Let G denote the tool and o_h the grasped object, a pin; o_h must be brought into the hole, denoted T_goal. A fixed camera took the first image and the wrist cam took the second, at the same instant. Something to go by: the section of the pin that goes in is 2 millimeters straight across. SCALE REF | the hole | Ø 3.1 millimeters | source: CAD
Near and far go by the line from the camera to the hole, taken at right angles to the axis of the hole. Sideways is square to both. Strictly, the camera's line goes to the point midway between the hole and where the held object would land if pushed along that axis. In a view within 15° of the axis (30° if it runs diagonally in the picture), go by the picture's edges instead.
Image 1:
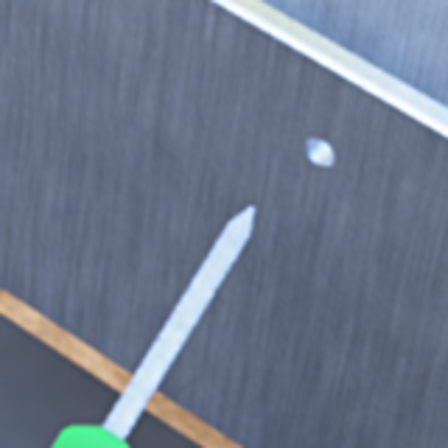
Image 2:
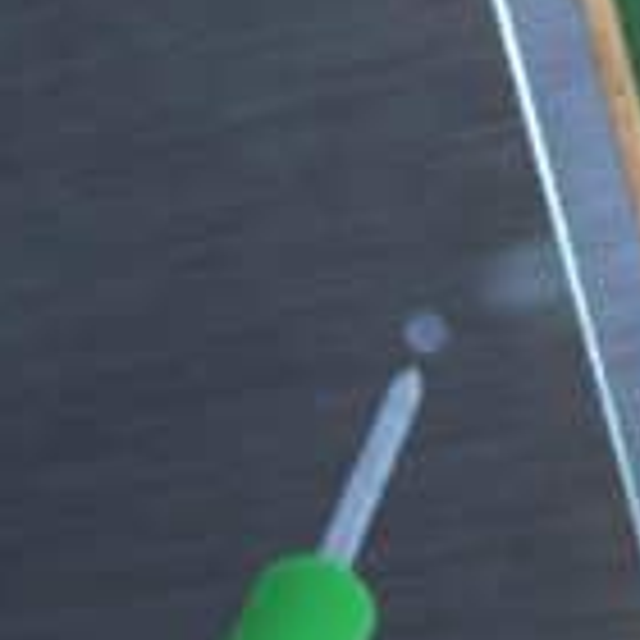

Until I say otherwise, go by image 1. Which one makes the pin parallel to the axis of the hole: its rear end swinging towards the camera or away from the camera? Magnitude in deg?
away, 5 degrees
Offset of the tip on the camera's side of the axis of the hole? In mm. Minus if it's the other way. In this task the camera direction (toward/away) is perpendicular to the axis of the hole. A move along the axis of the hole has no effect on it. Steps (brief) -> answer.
Image 1: tip at (252, 208), hole at (319, 152)
Image 2: tip at (414, 370), hole at (426, 332)
Let g be the gap along the axis, d the offset away from image 1's camera, and s the offset to the right in image 1
s ≈ -0.8 mm
In image 1 it looks 8.1 mm out along the axis: 0.8 g + 0.6 d = 8.1
In image 2 it looks 1.2 mm across the axis (right is positive): -0.82 d + 0.57 s = 1.2
Solving: g = 11.6 mm, d = -2.0 mm
Final answer: 2.0
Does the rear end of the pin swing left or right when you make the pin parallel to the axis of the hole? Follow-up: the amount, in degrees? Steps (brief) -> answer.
Tip at (252, 208)
20 mm back along its center line: (161, 354)
If it were straight, that would be at (124, 335)
The difference has a component of 39.9 px right
At about 11.31 px/mm, that's 39.9 / 11.31 = 3.5 mm
Its rear end leans asin(3.5 / 20) = 10° that way, so its tip points left
Final answer: left, 10 degrees
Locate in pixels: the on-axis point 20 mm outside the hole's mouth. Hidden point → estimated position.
(197, 274)
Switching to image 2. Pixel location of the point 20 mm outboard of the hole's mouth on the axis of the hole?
(354, 407)
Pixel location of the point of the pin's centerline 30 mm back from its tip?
(324, 583)
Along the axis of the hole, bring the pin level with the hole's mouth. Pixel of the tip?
(454, 327)
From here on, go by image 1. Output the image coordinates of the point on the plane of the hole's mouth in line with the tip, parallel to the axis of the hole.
(322, 137)
